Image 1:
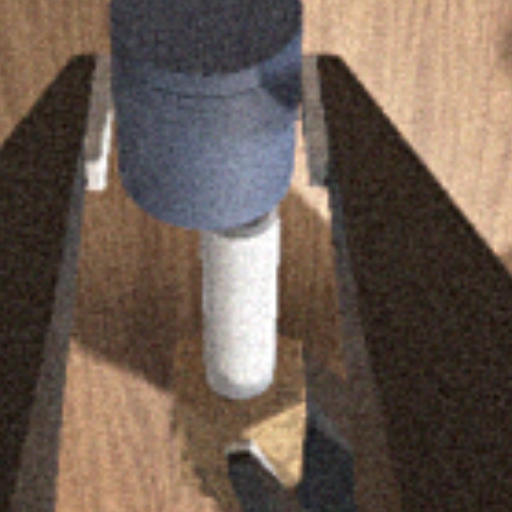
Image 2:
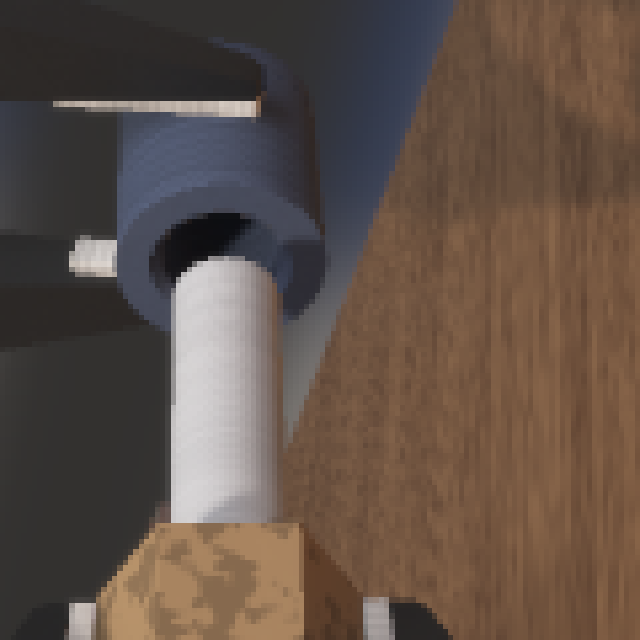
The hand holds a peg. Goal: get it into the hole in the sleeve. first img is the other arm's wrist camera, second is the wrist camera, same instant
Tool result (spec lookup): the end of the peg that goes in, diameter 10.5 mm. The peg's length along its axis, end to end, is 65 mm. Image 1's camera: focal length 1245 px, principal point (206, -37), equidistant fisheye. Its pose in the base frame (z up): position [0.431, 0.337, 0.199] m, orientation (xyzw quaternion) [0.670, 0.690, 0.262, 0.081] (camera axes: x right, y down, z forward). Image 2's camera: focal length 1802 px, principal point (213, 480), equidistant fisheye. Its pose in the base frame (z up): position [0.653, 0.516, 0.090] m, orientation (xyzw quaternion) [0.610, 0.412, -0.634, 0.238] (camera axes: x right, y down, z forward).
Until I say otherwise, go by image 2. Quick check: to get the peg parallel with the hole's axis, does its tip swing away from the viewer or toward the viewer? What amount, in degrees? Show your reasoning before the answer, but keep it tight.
If it were straight, the peg would be seen about 43° from end-on
It's seen about 42° from end-on
Its rear end leans 43 - 42 = 1° toward the viewer, so its tip points away from the viewer
Answer: toward, 1°
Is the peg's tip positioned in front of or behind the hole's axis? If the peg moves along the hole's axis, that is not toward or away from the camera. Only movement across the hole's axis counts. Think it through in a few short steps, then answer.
Image 2: tip at (226, 290), hole at (221, 266)
Image 1: tip at (239, 205), hole at (206, 163)
Let g be the gap along the axis, d the offset away from image 2's camera, and s the offset to the right in image 2
s ≈ 0.4 mm
In image 2 it looks 2.5 mm out along the axis: 0.67 g + 0.74 d = 2.5
In image 1 it looks 4.4 mm across the axis (right is positive): -1.0 d = 4.4
Solving: g = 8.6 mm, d = -4.4 mm
Answer: in front
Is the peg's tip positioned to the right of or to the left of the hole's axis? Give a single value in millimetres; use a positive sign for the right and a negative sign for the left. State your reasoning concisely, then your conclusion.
Tip at (226, 290), hole at (221, 266)
Gap along the axis ≈ 8.5 mm
Pushed straight in, it lands at (224, 234)
Its miss has a component of 3.9 px to the right
Scale that way ≈ 9.58 px/mm
Offset = 3.9 / 9.58 = 0.4 mm
Answer: 0.4
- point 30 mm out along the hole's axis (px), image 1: (206, 305)
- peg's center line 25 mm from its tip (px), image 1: (239, 319)
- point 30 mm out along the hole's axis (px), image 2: (228, 481)
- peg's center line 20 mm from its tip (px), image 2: (228, 435)
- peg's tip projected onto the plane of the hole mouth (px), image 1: (240, 161)
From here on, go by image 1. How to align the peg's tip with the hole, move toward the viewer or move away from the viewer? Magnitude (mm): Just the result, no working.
toward, 0.5 mm
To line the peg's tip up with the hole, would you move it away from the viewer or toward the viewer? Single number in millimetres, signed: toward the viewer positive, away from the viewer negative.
0.5
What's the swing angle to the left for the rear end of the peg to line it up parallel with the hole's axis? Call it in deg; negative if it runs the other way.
1
